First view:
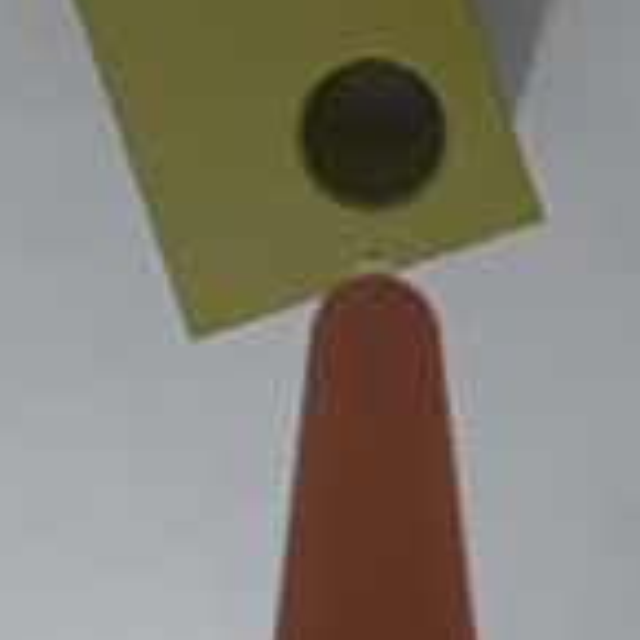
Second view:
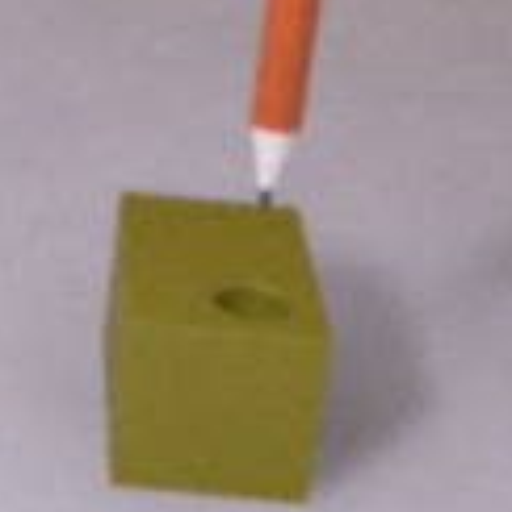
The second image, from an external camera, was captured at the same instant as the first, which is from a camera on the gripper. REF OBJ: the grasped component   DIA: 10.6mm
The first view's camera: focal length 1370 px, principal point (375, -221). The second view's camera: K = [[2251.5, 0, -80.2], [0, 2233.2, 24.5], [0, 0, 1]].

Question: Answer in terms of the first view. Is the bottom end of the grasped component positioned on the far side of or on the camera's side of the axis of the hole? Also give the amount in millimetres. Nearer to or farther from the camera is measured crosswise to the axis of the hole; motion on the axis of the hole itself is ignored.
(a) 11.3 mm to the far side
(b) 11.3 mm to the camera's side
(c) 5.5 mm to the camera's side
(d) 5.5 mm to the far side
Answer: d
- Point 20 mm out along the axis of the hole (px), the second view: (266, 215)
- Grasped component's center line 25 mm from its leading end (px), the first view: (375, 373)
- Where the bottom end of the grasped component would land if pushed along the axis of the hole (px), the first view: (375, 182)
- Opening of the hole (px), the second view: (254, 301)
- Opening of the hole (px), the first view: (373, 132)
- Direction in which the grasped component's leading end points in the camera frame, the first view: [0.00, 0.00, 1.00]
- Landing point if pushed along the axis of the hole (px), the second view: (248, 311)
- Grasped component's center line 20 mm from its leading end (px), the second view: (276, 118)
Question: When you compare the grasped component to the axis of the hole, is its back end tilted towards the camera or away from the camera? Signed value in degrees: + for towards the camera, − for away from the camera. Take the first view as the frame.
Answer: 0
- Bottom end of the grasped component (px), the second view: (263, 207)
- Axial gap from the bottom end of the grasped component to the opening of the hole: 23.9 mm
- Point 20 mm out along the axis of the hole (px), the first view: (372, 186)
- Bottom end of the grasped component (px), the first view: (375, 257)
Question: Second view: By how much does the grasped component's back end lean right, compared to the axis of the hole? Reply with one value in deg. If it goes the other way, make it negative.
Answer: 0
